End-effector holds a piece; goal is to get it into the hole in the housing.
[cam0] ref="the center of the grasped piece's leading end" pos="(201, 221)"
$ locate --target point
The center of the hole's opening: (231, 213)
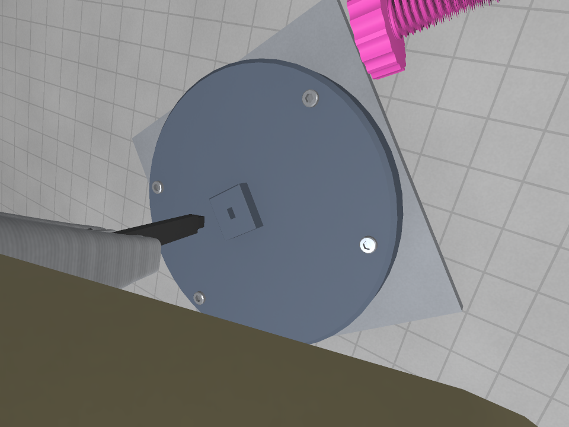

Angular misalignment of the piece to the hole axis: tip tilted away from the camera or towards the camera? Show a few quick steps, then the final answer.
Tip at (201, 221)
20 mm back along its center line: (167, 231)
If it were straight, that would be at (153, 233)
The difference has a component of 12.3 px towards the camera
At about 2.51 px/mm, that's 12.3 / 2.51 = 4.9 mm
Its back end leans asin(4.9 / 20) = 14° that way, so its tip points away from the camera
So: Away
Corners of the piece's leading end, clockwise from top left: (199, 215), (204, 216), (204, 227), (198, 226)
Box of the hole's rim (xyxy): [226, 206, 235, 219]
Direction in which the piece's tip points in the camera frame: [0.26, -0.12, 0.96]
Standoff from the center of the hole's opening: 17.2 mm
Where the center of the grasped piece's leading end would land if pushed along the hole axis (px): (233, 213)
